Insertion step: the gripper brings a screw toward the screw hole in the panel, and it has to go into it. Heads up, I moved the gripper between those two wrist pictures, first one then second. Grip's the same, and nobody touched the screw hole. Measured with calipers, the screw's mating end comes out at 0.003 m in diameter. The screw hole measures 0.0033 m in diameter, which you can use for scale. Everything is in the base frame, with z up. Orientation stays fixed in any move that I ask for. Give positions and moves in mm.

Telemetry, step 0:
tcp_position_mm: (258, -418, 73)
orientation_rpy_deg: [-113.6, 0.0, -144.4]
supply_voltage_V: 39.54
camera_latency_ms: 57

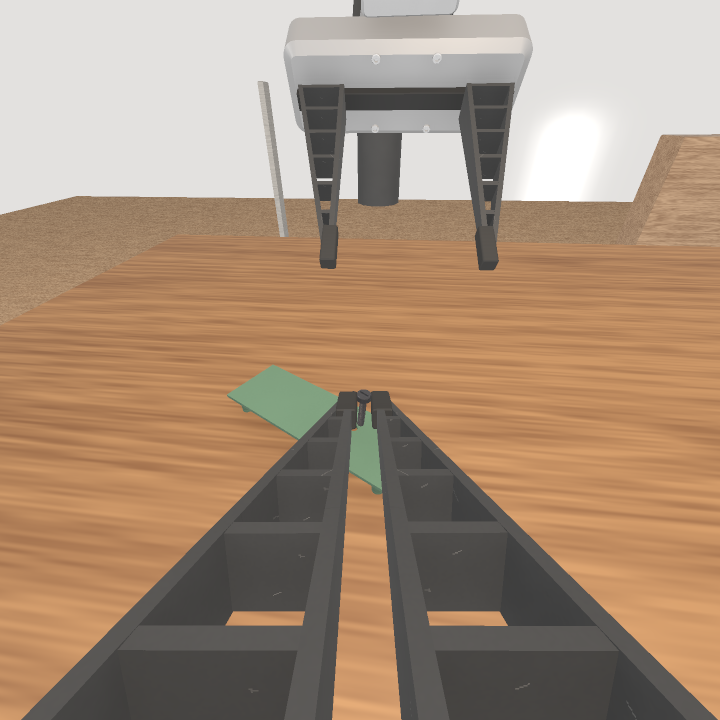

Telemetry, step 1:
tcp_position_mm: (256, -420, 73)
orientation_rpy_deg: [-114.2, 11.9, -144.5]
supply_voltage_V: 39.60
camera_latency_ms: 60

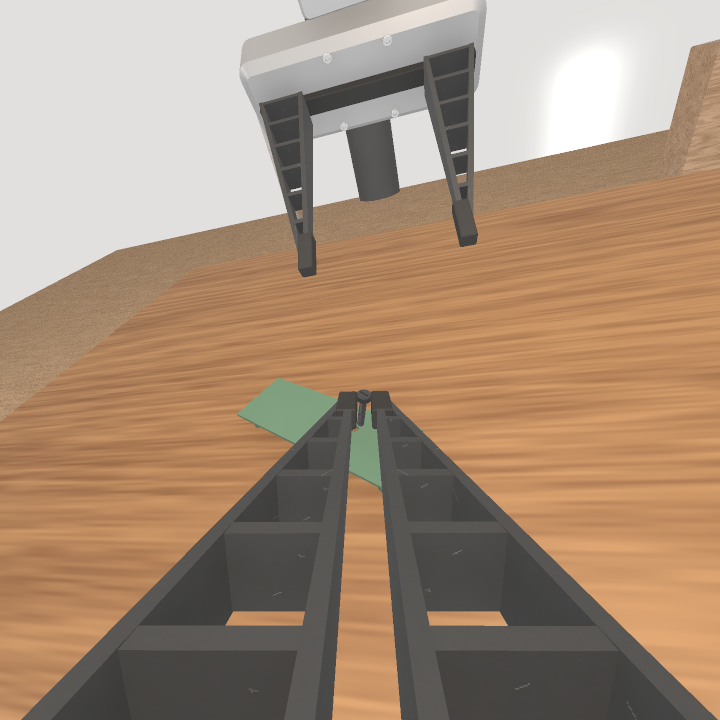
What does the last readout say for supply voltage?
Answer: 39.60 V
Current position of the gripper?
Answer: (256, -420, 73)
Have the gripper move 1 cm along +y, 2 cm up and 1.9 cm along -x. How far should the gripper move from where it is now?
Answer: (-19, 10, 20)
